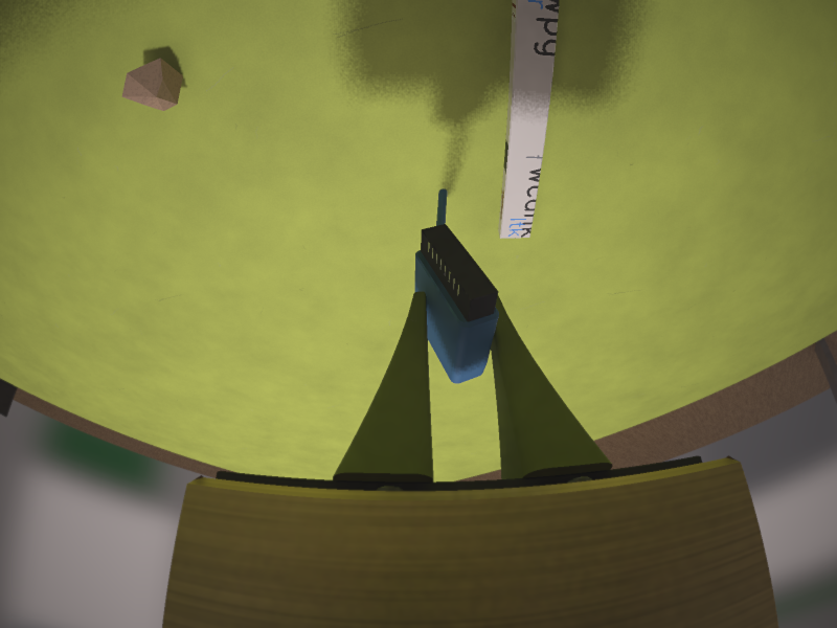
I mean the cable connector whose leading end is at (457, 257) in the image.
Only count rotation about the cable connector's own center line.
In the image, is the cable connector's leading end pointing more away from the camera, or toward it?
Toward
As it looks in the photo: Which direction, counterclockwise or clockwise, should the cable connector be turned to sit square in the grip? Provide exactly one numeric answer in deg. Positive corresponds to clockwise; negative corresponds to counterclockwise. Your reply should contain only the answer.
22.1
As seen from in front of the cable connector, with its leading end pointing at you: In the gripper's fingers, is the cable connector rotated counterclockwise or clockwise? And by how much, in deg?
Counterclockwise, 22.1°
